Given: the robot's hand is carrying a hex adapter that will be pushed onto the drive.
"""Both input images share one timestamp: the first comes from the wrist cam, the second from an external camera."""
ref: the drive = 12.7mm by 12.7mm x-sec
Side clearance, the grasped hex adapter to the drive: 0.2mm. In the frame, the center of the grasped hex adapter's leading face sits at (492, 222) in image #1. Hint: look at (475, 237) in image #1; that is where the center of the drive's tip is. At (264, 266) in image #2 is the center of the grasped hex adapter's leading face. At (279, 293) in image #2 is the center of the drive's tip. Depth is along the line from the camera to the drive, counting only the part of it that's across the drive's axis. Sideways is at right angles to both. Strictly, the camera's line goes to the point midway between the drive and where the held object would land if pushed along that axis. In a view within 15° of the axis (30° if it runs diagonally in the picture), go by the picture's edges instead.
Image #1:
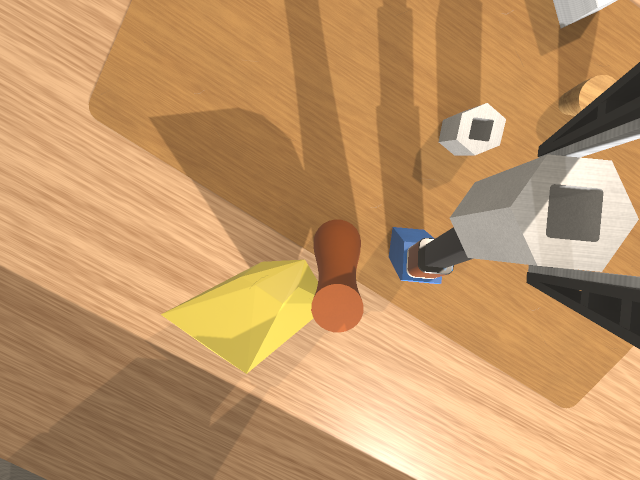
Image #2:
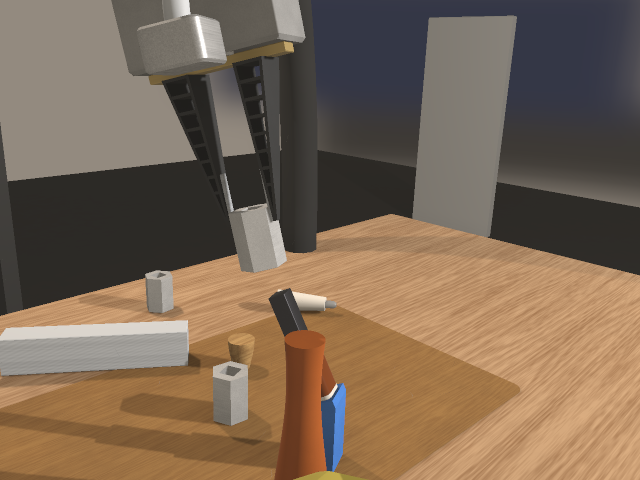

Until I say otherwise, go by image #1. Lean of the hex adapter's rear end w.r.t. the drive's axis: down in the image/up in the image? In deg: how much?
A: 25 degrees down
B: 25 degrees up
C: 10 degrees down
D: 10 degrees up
C
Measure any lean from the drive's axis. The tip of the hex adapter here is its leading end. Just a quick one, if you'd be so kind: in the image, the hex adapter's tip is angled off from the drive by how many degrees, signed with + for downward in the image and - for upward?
-10°
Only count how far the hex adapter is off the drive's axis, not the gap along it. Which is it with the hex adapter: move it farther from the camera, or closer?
Move it farther from the camera, 2.6 mm.
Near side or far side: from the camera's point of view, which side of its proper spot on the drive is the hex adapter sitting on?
Near side
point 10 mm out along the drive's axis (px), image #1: (487, 232)
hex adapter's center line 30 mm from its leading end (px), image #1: (548, 216)
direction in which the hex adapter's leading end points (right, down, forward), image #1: [0.00, 0.01, 1.00]
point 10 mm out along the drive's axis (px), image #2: (273, 279)
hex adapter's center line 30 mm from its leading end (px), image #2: (254, 222)
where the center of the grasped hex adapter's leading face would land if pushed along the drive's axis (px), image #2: (276, 295)
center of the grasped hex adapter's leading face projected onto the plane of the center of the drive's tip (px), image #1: (467, 234)
